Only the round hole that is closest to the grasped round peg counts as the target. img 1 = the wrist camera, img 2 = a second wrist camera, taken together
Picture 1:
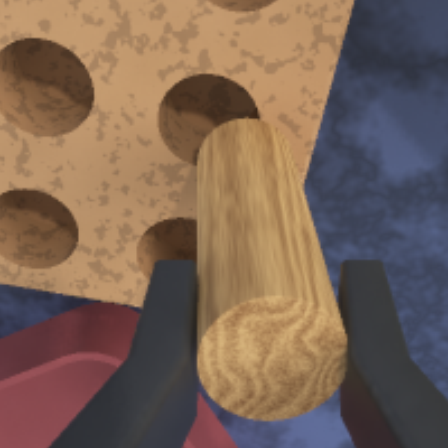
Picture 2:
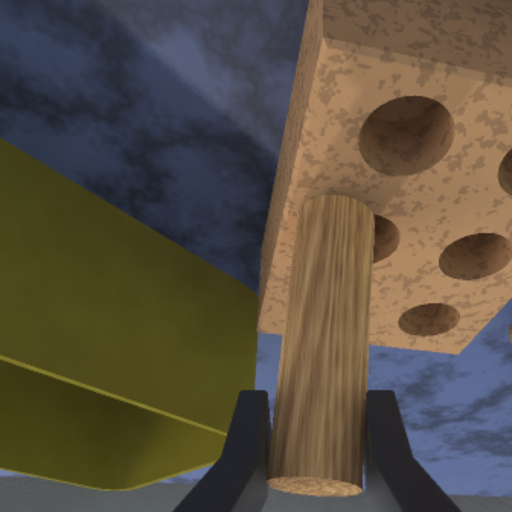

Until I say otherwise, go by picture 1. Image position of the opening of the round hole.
[208, 122]
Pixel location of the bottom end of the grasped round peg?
[245, 164]
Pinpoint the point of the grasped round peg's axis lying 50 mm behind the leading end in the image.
[264, 294]
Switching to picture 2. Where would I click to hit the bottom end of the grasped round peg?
[335, 221]
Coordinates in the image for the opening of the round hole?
[361, 240]
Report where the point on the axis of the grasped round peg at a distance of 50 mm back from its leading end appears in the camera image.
[319, 411]
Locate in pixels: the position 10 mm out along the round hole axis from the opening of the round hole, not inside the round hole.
[363, 271]
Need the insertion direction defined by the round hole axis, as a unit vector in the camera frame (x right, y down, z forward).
[0.00, -0.88, 0.47]
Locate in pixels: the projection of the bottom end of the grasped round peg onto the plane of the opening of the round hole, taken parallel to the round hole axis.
[335, 217]
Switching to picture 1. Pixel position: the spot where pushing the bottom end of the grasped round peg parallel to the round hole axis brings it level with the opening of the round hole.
[245, 161]
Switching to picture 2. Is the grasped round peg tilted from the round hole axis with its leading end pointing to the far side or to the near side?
near side
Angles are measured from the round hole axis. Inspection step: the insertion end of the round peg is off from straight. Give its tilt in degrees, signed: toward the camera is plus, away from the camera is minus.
4°
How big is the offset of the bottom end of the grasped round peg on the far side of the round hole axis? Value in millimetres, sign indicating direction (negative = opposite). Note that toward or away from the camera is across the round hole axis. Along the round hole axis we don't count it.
-9
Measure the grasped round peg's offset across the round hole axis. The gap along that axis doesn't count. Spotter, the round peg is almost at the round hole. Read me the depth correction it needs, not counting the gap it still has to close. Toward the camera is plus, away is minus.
-9 mm
